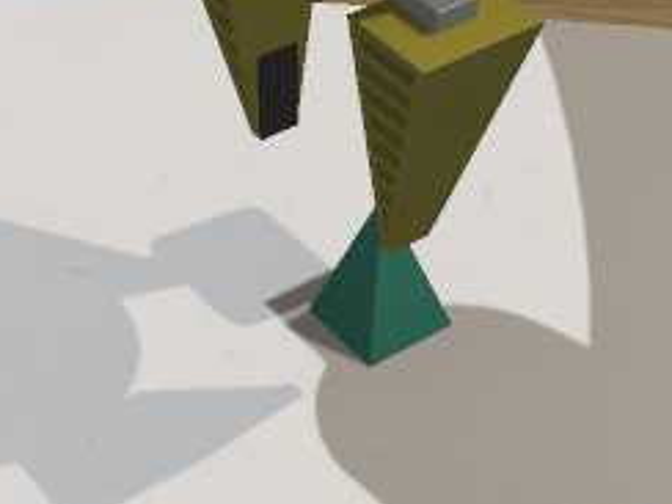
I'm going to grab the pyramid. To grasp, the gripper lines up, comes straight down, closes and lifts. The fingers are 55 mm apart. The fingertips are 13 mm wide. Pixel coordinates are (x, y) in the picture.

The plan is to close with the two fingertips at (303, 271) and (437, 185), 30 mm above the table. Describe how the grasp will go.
It's held firmly, and lifts cleanly.
